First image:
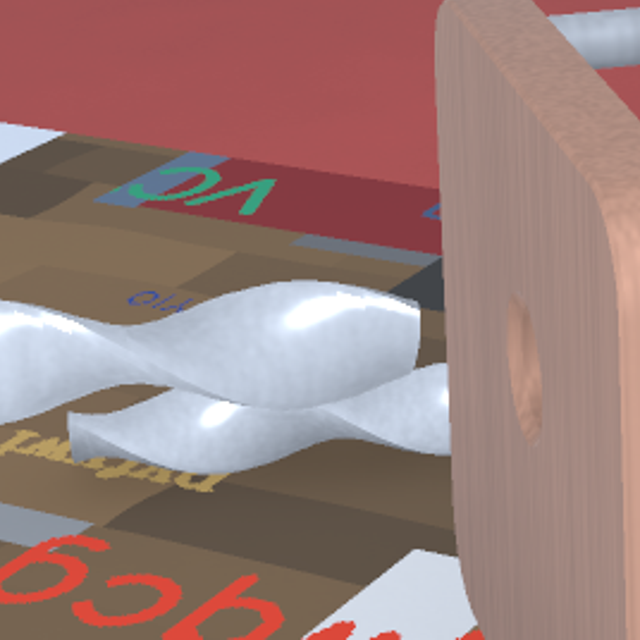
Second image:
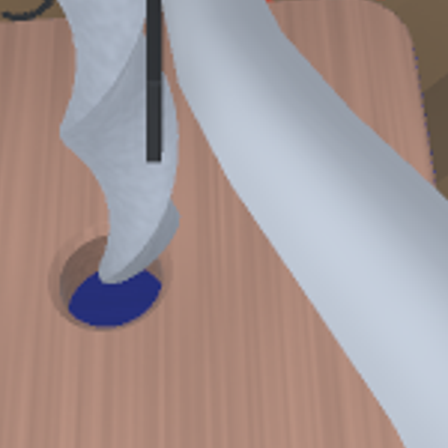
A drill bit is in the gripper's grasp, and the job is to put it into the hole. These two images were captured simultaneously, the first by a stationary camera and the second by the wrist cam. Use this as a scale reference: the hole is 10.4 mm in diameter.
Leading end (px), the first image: [411, 338]
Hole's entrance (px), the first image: [524, 368]
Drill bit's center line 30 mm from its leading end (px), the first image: [24, 360]
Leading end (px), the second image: [139, 244]
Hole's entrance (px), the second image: [109, 274]
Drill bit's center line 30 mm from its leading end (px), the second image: [105, 56]
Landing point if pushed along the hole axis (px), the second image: [149, 290]
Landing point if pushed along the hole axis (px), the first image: [512, 326]

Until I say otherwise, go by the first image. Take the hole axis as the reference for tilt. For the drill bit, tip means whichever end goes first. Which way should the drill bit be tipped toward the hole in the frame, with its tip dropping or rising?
rising

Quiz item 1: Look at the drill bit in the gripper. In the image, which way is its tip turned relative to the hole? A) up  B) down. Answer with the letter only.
B

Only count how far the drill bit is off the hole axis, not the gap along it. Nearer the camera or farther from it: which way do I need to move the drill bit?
Nearer the camera.

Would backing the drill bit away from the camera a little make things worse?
Yes

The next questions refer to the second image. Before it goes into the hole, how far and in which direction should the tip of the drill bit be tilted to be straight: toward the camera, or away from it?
3.5° toward the camera

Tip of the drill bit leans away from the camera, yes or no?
Yes
